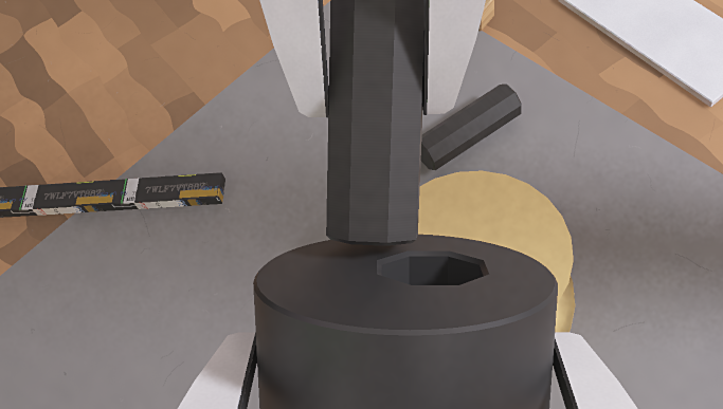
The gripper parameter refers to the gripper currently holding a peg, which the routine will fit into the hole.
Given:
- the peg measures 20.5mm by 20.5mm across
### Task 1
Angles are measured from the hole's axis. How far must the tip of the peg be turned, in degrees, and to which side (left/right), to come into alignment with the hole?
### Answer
2 degrees, right
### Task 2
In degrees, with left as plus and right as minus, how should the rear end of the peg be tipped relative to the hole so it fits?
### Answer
+2°
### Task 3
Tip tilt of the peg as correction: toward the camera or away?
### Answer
As correction, the tip should be tilted 7° away from the camera.
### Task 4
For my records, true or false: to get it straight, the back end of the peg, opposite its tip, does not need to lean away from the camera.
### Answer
True
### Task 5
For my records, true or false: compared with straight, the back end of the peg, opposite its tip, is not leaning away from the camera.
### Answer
False
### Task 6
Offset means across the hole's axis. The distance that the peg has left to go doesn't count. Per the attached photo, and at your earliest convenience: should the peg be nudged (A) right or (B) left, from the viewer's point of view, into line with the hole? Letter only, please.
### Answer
A
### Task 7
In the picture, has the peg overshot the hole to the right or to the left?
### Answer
It has overshot to the left.
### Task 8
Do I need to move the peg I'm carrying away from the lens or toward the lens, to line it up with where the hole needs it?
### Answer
I need to move it toward the lens.
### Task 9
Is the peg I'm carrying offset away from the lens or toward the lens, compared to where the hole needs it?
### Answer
It's offset away from the lens.
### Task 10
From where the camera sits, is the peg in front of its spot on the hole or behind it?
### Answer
behind
